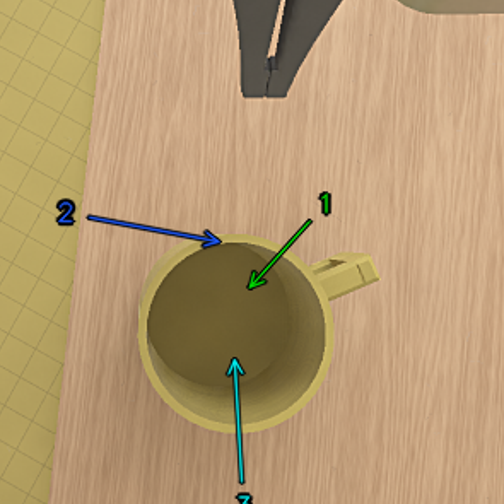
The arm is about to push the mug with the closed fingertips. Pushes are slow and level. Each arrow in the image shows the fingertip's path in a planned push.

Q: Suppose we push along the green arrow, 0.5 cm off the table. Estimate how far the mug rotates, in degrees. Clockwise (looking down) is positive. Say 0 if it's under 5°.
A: 0
